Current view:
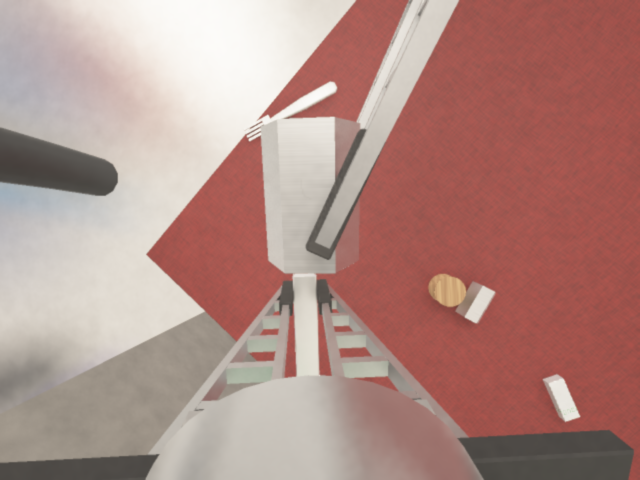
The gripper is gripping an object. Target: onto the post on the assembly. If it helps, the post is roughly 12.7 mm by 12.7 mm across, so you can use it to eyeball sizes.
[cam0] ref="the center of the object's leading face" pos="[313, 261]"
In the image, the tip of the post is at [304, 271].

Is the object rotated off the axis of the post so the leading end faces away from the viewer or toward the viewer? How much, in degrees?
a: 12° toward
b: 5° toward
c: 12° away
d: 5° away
d
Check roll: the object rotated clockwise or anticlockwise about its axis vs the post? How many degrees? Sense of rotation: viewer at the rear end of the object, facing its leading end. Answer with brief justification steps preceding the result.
Across its leading end, its midline runs from [271, 261] to [355, 261]
Matched to the post, that would run from [270, 262] to [355, 259]
So it's rolled about 6° clockwise
Answer: 6° clockwise
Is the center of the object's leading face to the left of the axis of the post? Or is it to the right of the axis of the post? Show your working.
Leading end at [313, 261], post at [304, 271]
Gap along the axis ≈ 19.1 mm
Pushed straight on, it lands at [314, 316]
Its miss has a component of 8.5 px to the right
Scale that way ≈ 2.24 px/mm
Offset = 8.5 / 2.24 = 3.8 mm
Answer: Right
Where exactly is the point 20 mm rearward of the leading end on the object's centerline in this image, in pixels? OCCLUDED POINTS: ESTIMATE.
[311, 200]
